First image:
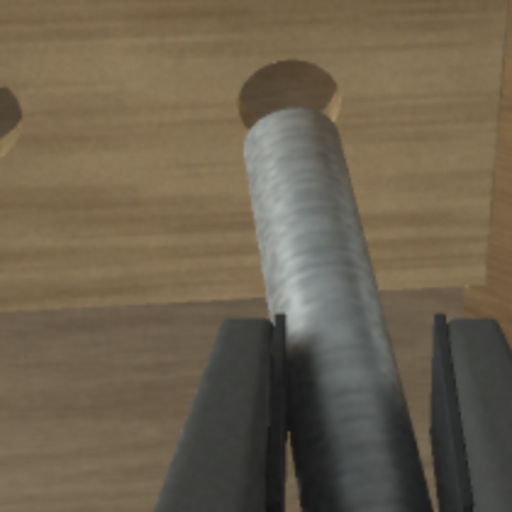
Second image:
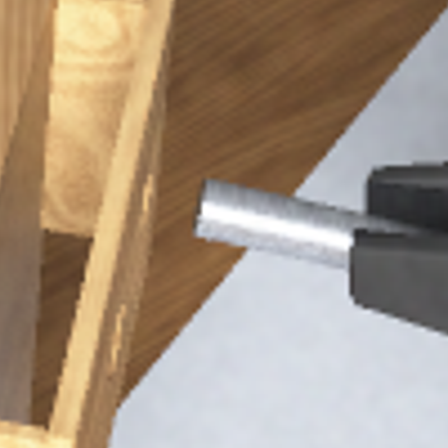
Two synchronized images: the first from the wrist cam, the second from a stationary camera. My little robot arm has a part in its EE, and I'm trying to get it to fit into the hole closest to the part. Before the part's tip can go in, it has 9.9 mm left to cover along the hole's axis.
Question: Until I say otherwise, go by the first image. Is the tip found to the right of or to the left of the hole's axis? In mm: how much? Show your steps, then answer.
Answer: Tip at [291, 143], hole at [289, 103]
Gap along the axis ≈ 9.9 mm
Pushed straight in, it lands at [286, 91]
Its miss has a component of 2.0 px to the left
Scale that way ≈ 8.3 px/mm
Offset = 2.0 / 8.3 = 0.2 mm
Answer: 0.2 mm left
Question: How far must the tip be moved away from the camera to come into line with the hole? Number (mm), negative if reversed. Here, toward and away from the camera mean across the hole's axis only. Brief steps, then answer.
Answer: The first image: tip at [291, 143], hole at [289, 103]
The second image: tip at [199, 206], hole at [145, 203]
Let g be the gap along the axis, d the offset away from the first image's camera, and s the offset to the right in the first image
s ≈ -0.2 mm
In the first image it looks 4.5 mm out along the axis: 0.59 g + 0.81 d = 4.5
In the second image it looks 9.8 mm out along the axis: 1.0 g + 0.04 d + 0.04 s = 9.8
Solving: g = 9.9 mm, d = -1.6 mm
Answer: 1.6
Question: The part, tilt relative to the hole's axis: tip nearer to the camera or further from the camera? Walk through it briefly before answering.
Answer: Tip at [291, 143]
30 mm back along its center line: [339, 375]
If it were straight, that would be at [312, 349]
The difference has a component of 32.5 px further from the camera
At about 7.85 px/mm, that's 32.5 / 7.85 = 4.1 mm
Its rear end leans asin(4.1 / 30) = 8° that way, so its tip points nearer to the camera
Answer: Nearer
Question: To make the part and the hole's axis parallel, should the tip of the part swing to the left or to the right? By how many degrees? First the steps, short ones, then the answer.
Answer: Tip at [291, 143]
30 mm back along its center line: [339, 375]
If it were straight, that would be at [312, 349]
The difference has a component of 23.7 px to the right
At about 10.82 px/mm, that's 23.7 / 10.82 = 2.2 mm
Its rear end leans asin(2.2 / 30) = 4° that way, so its tip points to the left
Answer: 4° right
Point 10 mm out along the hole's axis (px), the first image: [295, 155]
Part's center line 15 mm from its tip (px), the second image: [278, 224]
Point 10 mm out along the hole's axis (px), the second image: [198, 212]
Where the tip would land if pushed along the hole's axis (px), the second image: [146, 197]
